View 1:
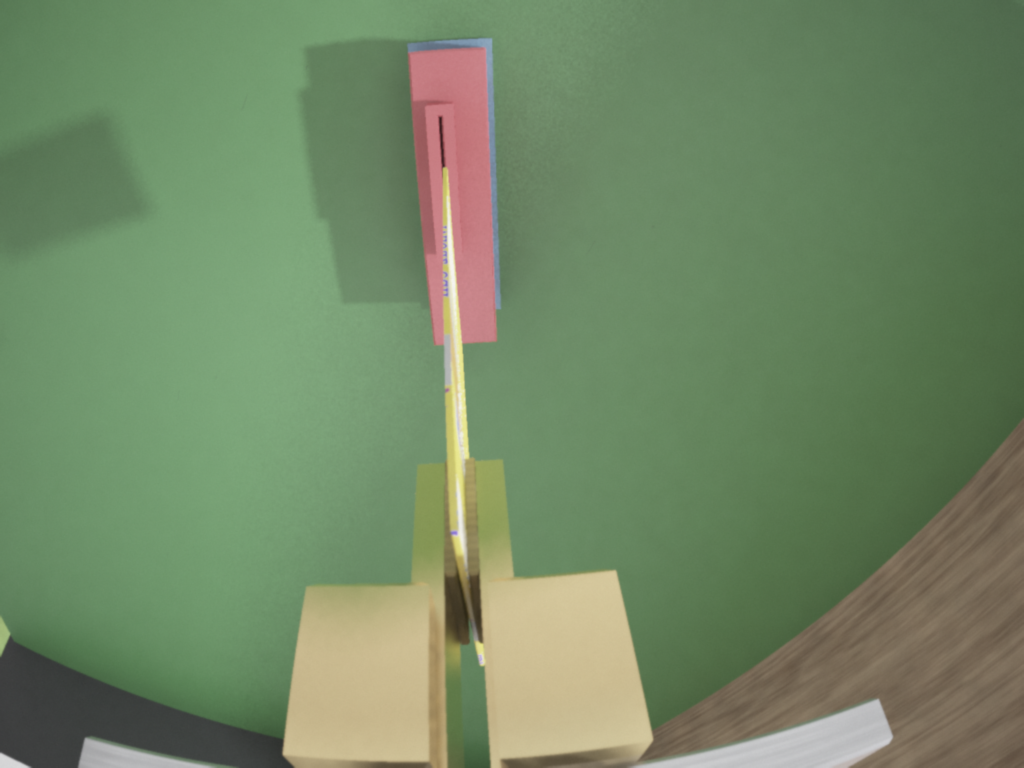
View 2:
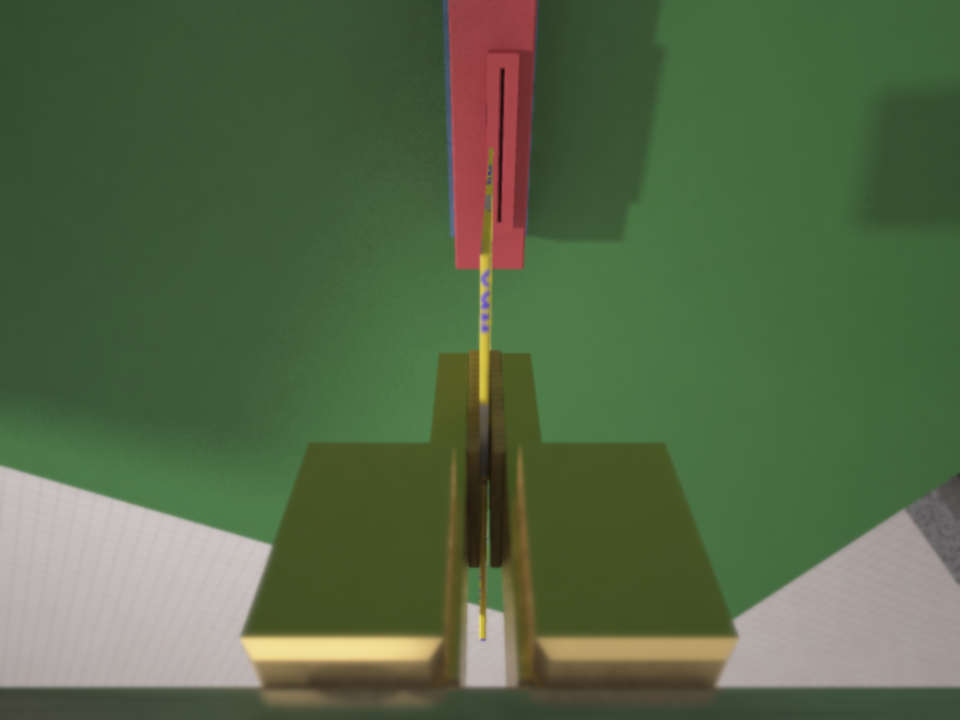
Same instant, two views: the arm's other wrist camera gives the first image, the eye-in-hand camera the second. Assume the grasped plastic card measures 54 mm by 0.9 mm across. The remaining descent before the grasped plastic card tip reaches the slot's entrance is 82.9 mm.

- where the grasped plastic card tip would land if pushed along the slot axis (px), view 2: (486, 153)
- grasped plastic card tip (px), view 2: (490, 263)
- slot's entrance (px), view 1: (444, 185)
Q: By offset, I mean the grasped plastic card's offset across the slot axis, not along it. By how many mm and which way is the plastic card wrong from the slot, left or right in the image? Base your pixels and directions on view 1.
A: 5.1 mm right
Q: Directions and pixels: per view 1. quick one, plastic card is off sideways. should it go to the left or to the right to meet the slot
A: to the left
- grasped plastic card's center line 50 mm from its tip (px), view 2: (487, 349)
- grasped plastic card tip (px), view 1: (453, 267)
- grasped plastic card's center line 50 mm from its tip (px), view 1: (460, 426)
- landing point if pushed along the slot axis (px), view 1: (457, 183)
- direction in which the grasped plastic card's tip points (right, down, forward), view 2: [0.02, -0.44, 0.90]
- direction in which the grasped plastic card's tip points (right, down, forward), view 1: [-0.10, -0.72, 0.69]
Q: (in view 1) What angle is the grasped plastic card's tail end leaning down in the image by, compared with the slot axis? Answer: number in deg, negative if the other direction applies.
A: +11
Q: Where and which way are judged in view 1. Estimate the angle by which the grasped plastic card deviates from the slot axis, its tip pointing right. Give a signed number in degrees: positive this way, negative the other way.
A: -2
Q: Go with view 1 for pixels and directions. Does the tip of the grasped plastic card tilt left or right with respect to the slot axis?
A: left
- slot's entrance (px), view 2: (501, 151)
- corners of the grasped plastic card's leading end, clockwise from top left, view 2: (489, 154), (493, 154), (490, 356), (487, 356)
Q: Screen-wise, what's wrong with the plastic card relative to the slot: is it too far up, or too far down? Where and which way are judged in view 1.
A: It's too far up on the screen.
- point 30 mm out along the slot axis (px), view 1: (441, 208)
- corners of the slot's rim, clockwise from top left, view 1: (438, 119), (441, 119), (450, 248), (447, 248)
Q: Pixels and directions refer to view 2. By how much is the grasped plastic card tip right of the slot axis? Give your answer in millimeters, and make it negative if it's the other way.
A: -5.1
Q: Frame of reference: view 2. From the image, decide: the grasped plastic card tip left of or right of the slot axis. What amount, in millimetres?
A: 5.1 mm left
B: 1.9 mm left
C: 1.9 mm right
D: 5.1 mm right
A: A
